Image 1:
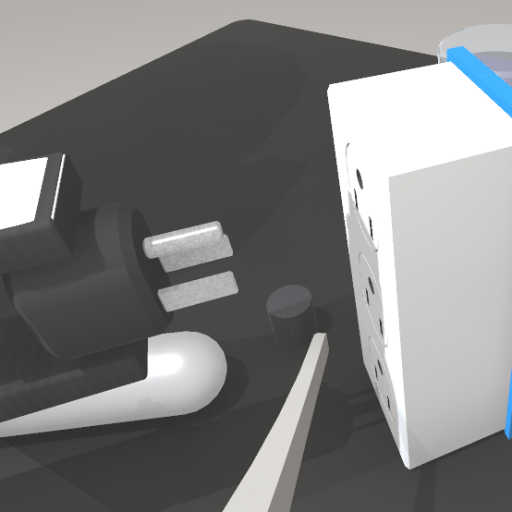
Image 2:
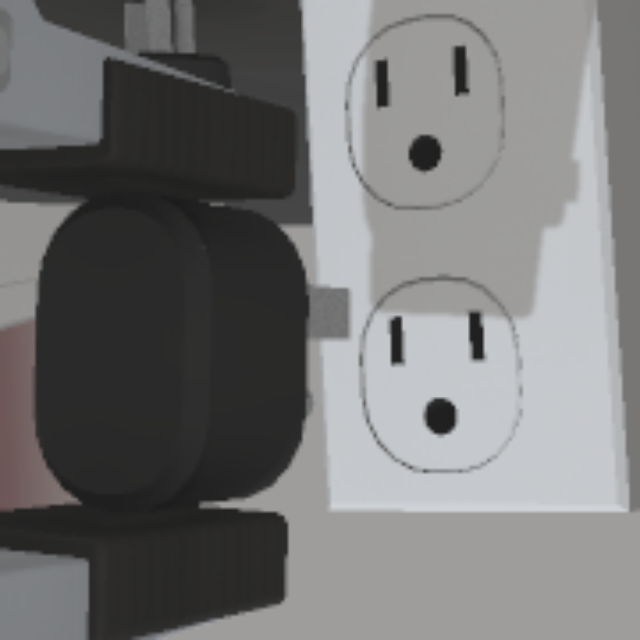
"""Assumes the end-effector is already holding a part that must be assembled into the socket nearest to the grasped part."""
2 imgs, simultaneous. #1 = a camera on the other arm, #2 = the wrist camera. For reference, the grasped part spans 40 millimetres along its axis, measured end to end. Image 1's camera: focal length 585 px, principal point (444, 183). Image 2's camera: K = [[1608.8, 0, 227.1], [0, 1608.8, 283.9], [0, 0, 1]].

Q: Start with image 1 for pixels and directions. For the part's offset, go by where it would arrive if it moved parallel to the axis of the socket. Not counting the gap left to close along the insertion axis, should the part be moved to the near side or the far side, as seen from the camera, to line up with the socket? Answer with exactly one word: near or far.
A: near

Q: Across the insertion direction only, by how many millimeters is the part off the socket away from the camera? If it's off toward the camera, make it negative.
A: +1.1 mm

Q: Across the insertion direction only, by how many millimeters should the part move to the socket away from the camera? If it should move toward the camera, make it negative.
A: -1.1 mm

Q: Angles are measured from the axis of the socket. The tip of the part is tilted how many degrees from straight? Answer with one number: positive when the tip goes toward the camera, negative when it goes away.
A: +3°

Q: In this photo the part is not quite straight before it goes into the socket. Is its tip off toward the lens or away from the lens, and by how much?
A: Toward the lens, 3°

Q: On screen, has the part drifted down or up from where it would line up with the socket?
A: Down

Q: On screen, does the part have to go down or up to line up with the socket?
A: Up
